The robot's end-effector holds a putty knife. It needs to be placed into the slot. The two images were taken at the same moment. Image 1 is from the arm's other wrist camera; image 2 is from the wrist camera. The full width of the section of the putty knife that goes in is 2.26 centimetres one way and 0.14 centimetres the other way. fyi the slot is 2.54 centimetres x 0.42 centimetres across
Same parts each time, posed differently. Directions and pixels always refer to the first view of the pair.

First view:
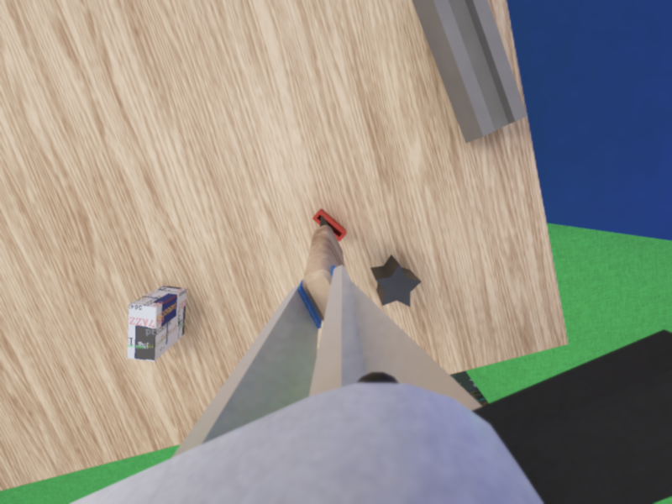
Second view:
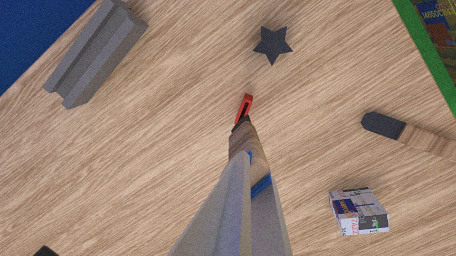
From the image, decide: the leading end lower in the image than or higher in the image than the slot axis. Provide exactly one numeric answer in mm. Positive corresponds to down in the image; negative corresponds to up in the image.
-1.9

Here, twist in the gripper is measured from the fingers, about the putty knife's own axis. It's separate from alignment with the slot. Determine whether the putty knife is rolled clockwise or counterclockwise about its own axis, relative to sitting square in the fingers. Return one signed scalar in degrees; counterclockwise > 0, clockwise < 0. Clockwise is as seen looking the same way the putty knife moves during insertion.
0

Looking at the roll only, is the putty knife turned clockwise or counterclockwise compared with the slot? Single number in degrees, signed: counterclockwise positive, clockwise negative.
-23
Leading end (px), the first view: [328, 227]

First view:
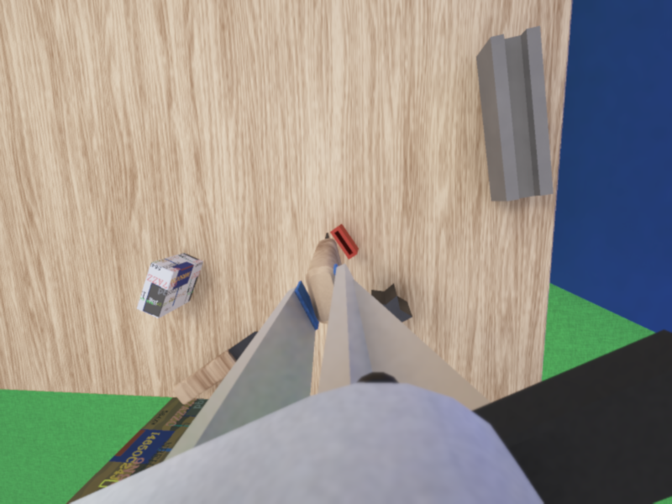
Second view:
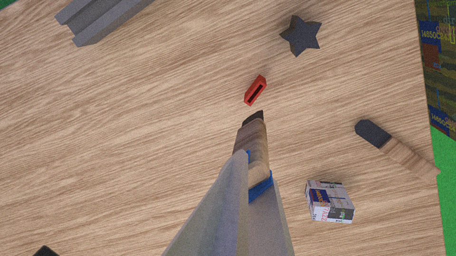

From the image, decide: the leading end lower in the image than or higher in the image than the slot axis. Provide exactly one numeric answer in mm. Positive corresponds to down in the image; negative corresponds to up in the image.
-4.2

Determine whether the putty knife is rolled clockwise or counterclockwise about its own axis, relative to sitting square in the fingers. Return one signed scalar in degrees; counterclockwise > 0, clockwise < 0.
-12

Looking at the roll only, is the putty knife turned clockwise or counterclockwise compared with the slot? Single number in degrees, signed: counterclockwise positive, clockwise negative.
-20
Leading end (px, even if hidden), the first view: [331, 245]

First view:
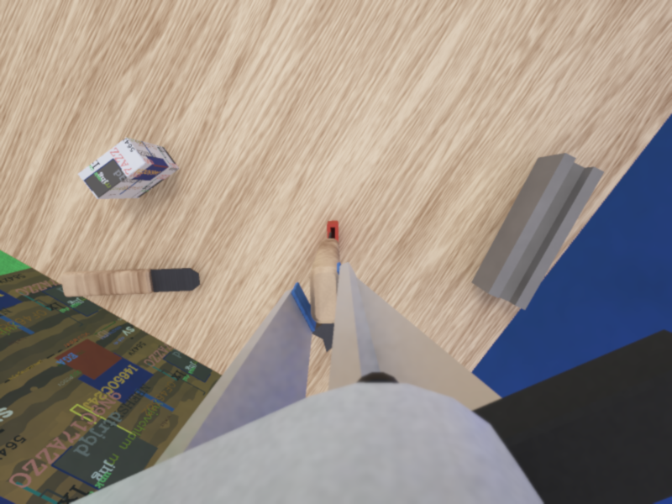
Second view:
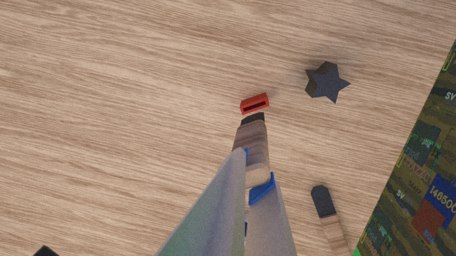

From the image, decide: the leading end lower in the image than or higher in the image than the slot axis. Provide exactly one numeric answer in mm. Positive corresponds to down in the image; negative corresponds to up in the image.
-1.4

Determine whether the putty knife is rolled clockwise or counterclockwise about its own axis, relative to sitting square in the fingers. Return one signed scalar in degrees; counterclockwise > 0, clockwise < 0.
-24

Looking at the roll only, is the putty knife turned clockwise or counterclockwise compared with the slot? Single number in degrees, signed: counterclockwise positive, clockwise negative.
1
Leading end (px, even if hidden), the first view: [330, 245]

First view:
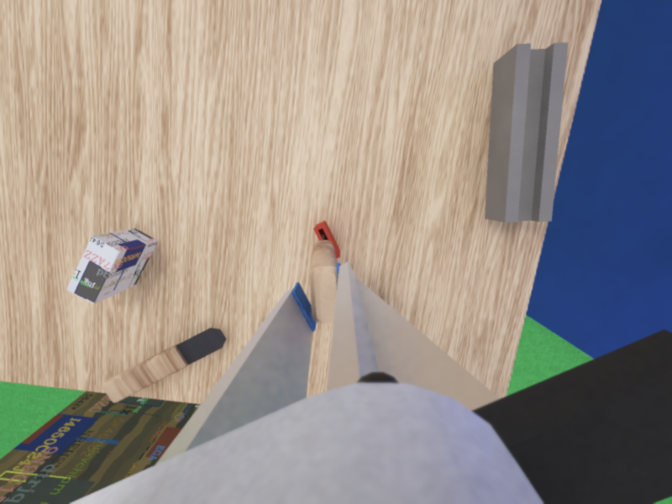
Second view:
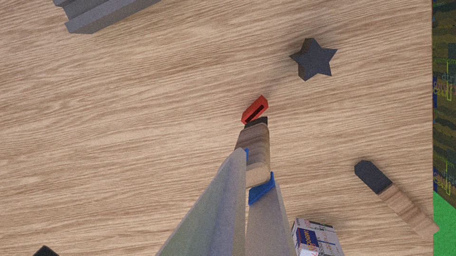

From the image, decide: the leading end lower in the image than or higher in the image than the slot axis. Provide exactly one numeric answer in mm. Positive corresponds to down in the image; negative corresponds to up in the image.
1.8

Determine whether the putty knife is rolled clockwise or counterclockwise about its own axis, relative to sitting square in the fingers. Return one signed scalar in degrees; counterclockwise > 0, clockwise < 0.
-23

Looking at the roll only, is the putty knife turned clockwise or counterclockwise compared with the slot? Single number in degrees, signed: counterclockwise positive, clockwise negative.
-23
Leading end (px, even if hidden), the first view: [324, 247]

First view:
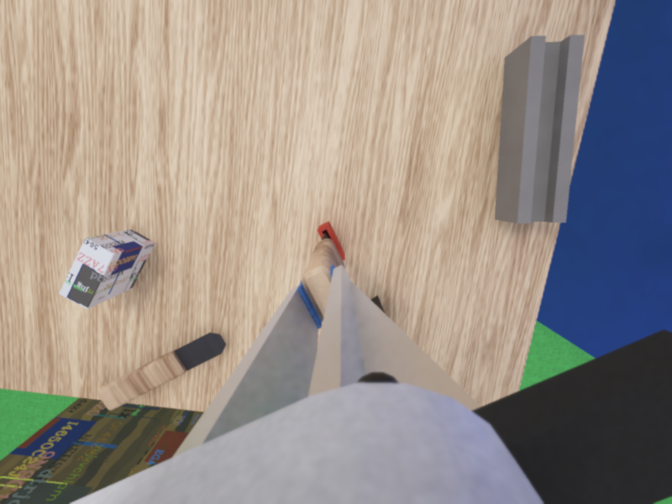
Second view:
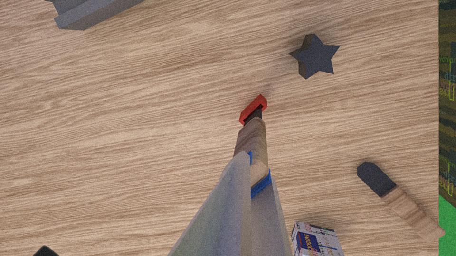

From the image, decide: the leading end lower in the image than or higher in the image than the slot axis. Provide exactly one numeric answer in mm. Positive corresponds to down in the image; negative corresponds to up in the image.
0.0

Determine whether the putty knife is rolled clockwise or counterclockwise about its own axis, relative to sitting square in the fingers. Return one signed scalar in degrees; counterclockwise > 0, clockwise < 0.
0

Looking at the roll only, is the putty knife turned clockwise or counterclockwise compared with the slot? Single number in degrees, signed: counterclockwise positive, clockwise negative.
0
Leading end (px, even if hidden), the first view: [331, 245]
